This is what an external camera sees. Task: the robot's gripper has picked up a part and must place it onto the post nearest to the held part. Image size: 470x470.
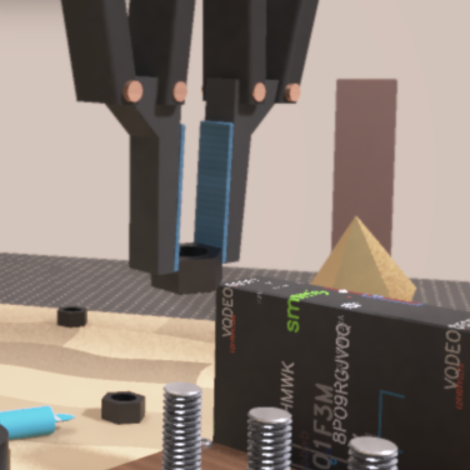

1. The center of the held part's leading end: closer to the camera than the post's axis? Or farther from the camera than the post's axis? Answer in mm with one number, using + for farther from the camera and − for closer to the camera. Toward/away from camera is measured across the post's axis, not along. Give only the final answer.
2.8
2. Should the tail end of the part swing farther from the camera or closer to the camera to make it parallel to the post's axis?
farther
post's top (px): (182, 387)
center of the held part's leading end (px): (187, 284)
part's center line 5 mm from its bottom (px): (186, 264)
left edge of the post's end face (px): (163, 386)
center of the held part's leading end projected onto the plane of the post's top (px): (185, 384)
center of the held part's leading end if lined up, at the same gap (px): (184, 286)
